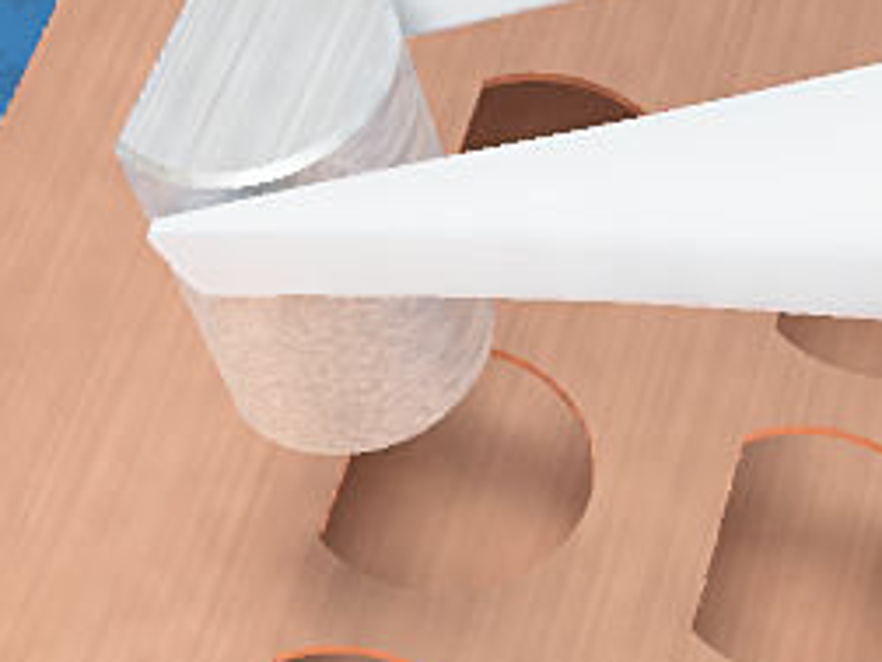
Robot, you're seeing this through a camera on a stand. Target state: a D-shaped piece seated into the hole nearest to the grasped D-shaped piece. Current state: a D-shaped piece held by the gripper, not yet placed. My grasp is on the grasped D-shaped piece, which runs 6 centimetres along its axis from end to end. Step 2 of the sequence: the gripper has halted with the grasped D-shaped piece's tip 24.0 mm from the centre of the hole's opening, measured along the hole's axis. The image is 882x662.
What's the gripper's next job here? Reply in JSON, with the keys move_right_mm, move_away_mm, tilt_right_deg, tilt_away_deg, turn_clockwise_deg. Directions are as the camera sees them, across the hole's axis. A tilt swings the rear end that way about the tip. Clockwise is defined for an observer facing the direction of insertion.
{"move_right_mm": 11.6, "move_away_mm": -3.5, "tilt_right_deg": 13, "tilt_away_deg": 1, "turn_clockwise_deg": -5}

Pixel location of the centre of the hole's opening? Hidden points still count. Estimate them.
[443, 463]

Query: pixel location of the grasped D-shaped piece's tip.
[358, 340]

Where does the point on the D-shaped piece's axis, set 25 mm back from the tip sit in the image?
[313, 229]

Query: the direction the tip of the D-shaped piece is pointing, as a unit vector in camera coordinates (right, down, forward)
[0.15, 0.54, 0.83]

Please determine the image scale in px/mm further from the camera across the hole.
6.0

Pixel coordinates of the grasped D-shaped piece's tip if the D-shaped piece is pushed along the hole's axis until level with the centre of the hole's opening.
[359, 442]
